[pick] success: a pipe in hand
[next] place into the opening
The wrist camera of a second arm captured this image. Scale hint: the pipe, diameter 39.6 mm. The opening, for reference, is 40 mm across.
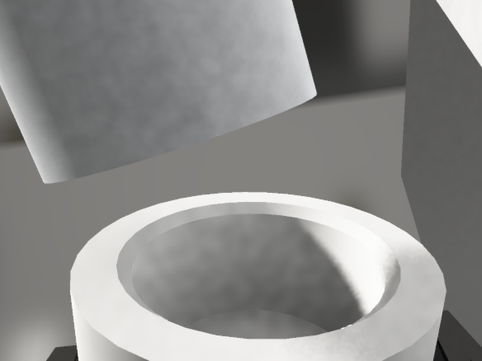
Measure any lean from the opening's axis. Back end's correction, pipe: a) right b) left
a
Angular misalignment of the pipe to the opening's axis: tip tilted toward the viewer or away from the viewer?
toward
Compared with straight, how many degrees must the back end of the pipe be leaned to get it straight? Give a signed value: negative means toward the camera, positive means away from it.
-5.5°
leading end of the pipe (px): x=185, y=133
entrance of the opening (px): x=259, y=249
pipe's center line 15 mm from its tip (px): x=149, y=29
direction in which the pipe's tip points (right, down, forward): [0.29, 0.93, 0.23]
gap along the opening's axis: 18.8 mm
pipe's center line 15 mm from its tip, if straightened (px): x=183, y=24
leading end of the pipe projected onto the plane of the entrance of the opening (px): x=188, y=248
